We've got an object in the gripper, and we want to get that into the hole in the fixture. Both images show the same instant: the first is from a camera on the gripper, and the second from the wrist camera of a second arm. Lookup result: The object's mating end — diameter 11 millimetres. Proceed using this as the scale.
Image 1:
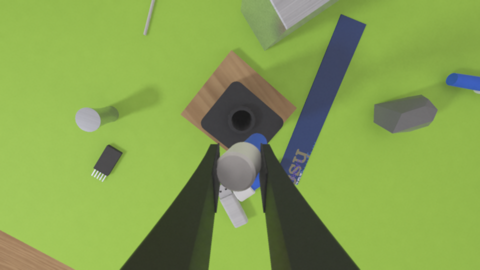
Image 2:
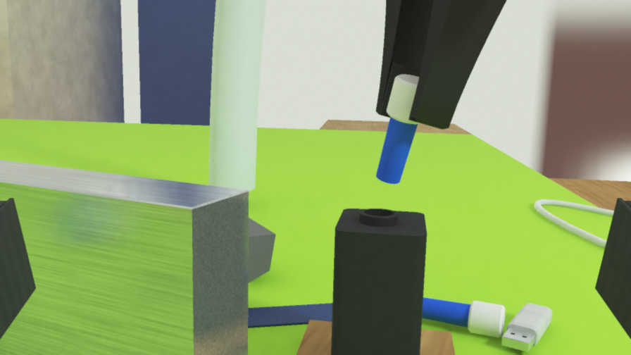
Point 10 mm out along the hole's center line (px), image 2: x=380, y=187
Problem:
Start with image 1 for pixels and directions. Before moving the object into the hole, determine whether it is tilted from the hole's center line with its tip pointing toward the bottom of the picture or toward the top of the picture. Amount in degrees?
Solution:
Up, 1.1 degrees
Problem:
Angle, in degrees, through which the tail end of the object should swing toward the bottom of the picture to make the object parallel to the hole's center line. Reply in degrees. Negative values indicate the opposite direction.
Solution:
-1.1
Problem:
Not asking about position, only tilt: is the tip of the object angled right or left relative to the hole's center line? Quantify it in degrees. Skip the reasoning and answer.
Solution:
Right, 17.7 degrees
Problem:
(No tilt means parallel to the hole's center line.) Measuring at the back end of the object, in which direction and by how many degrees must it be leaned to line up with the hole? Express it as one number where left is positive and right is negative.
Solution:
-17.7°
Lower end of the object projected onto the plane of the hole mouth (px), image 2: x=386, y=206
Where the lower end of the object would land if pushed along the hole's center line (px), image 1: x=255, y=137
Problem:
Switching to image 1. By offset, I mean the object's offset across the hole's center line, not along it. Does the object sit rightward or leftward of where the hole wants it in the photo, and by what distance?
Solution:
Rightward, 8 mm
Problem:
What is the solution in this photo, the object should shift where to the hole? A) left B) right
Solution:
A
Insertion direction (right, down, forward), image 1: [-0.04, -0.22, 0.98]
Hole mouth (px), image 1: x=241, y=120
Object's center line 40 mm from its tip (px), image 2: x=413, y=85
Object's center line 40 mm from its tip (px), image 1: x=236, y=170
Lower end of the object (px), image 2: x=387, y=178
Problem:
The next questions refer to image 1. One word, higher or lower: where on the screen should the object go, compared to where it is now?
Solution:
higher
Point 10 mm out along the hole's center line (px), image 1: x=242, y=123
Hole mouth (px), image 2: x=379, y=212
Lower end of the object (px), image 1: x=257, y=142
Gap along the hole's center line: 12 mm
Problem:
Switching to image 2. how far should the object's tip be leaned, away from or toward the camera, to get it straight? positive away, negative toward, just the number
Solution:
-13.3°
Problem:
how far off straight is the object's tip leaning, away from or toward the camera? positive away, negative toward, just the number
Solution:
+13.3°
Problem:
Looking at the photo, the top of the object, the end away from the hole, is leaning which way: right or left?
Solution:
right
